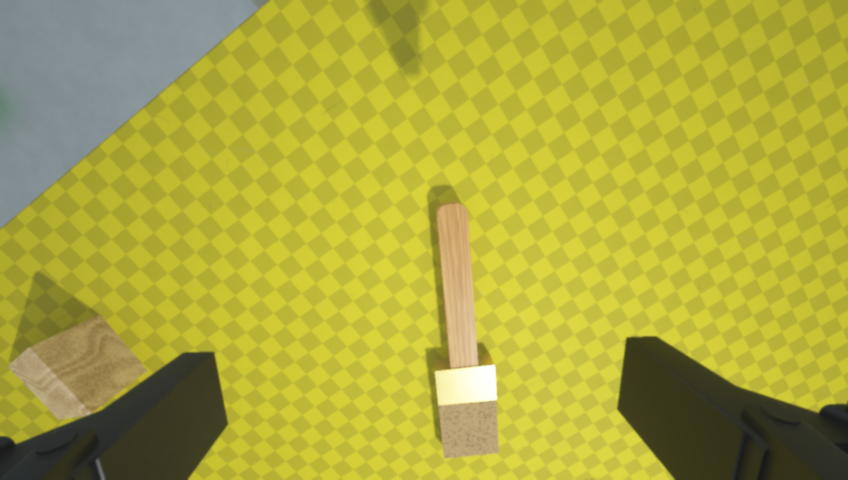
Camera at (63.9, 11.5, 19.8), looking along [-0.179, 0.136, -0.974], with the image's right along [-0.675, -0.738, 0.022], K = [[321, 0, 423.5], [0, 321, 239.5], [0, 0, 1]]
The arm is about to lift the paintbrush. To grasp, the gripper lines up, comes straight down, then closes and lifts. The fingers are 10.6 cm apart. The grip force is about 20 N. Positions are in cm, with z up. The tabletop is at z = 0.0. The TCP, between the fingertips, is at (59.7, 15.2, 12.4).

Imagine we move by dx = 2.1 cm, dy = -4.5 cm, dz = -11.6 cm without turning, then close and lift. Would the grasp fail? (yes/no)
yes

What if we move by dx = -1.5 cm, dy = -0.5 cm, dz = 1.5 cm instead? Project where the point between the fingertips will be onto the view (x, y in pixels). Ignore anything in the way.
(485, 450)

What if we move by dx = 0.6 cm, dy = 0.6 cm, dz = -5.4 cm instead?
(400, 298)

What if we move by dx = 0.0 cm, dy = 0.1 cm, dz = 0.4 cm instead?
(421, 393)
